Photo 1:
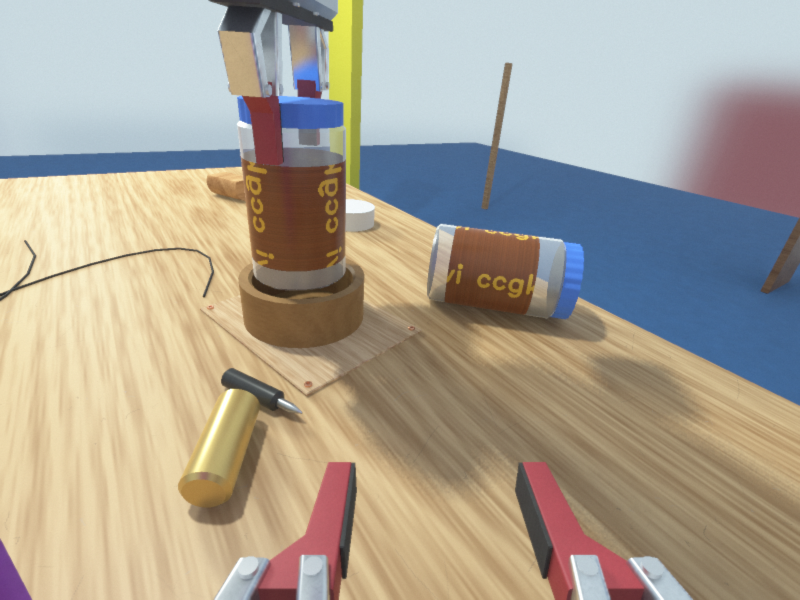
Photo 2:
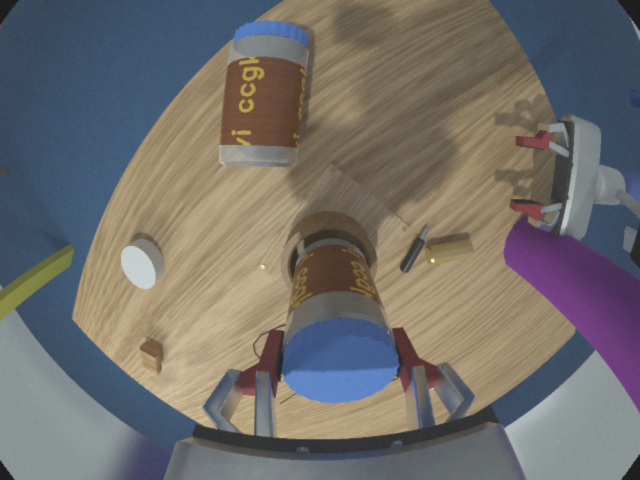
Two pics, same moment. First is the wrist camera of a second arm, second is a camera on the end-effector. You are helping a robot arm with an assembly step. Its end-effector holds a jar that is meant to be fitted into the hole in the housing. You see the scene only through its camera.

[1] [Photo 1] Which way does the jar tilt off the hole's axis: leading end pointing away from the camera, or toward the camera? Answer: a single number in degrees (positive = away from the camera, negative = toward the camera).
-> +0.1
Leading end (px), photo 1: [300, 271]
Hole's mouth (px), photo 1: [303, 274]
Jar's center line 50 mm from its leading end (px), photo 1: [297, 201]
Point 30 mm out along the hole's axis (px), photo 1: [301, 234]
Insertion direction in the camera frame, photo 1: [-0.07, 0.88, 0.47]
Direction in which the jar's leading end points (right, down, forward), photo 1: [-0.06, 0.88, 0.48]
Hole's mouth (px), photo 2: [329, 268]
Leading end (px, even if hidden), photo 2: [331, 270]
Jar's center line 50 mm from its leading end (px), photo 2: [334, 305]
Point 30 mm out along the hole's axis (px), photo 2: [331, 286]
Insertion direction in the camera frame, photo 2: [0.00, -0.38, 0.93]
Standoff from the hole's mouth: 2.4 mm
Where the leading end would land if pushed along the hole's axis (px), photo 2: [331, 269]
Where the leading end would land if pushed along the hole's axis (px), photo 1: [300, 275]

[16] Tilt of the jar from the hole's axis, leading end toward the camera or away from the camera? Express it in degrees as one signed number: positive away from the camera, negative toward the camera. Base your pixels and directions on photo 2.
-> -0.2
